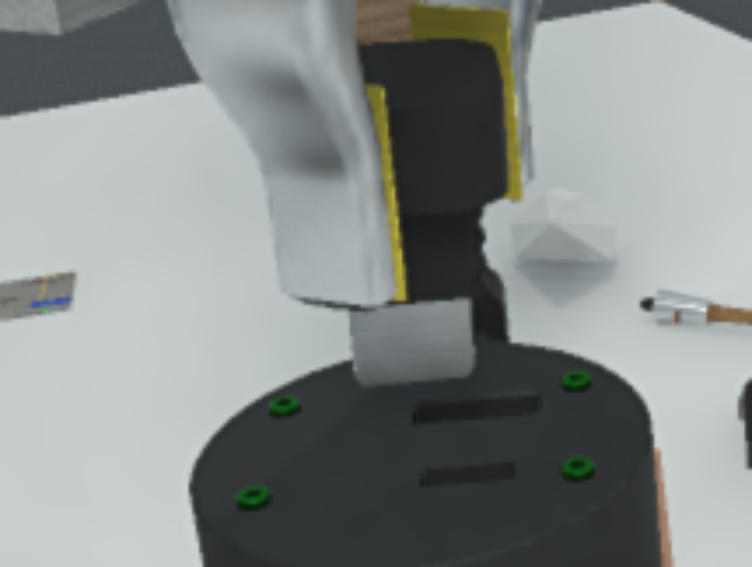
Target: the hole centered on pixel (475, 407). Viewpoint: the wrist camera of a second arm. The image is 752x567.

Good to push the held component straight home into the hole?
Not yet. Tilt the held component's top 2° left and 2° away from the camera, pivoting on its leading end. Roll it 6° clockwise, as seen from its top. Shift the held component 8.3 mm right and 10.9 mm away from the camera. Then push it straight in.
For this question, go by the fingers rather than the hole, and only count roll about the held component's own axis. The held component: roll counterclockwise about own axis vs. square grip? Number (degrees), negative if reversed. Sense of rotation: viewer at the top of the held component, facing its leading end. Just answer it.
31
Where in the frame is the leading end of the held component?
[415, 375]
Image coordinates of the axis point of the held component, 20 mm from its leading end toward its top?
[405, 251]
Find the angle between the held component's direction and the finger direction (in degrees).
2
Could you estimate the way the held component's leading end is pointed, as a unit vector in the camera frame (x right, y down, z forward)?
[0.01, 0.93, 0.37]
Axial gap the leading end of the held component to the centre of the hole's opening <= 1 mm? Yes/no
No
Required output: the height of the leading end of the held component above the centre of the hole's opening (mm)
12.2
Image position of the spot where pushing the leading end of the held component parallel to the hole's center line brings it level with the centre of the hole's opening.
[424, 448]
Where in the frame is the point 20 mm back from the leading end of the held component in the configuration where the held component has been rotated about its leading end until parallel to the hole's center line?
[399, 249]
